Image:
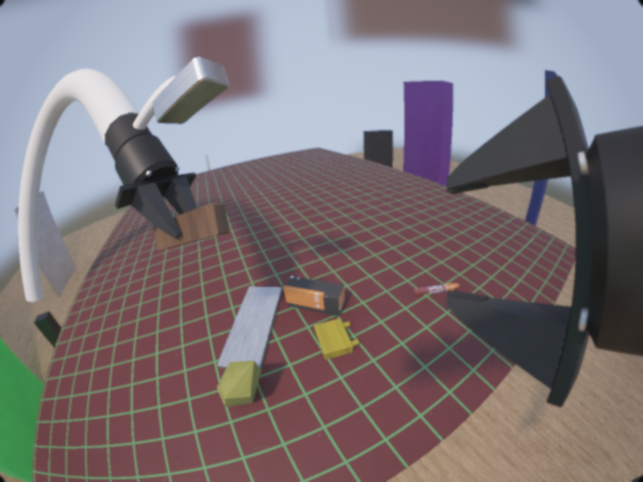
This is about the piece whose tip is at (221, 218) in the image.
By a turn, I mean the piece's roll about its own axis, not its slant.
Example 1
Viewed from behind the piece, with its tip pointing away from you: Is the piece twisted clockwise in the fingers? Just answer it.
No
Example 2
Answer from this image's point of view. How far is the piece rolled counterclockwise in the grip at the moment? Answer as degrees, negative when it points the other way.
-11
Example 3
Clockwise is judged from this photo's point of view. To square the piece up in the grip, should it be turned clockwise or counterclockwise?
Counterclockwise
